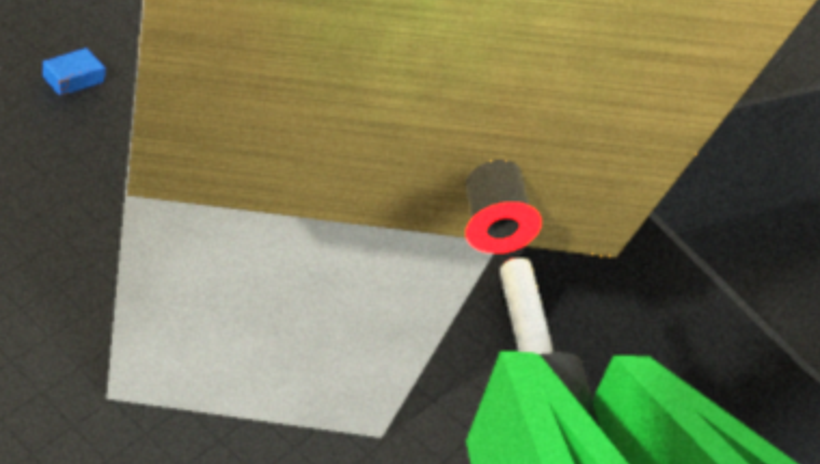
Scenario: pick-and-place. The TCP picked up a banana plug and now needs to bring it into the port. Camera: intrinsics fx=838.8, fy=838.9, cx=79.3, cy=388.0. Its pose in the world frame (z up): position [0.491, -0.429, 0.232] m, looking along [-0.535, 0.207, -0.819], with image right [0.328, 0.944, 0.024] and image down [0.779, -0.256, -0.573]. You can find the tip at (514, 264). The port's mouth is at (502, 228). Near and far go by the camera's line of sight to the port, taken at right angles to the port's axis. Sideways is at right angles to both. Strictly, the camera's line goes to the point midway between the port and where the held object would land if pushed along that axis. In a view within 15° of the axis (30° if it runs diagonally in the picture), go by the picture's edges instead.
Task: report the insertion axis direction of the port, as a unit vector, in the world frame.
[-0.88, 0.47, 0.00]

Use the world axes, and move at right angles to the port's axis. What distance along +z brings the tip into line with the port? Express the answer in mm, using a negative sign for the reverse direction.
-1.3

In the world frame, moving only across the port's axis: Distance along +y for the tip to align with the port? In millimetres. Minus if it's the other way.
+0.1

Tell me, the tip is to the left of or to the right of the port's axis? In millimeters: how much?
Right, 0.6 mm

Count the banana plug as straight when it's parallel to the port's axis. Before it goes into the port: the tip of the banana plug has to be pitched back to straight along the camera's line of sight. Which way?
Away from the lens

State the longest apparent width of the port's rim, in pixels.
35 px

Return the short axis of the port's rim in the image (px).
22 px

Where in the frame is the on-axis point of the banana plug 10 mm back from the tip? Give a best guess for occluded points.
(528, 321)

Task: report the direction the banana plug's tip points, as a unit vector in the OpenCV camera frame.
[0.04, -0.88, 0.47]

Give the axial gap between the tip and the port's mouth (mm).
8.9 mm

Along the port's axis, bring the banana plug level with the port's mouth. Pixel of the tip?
(506, 222)
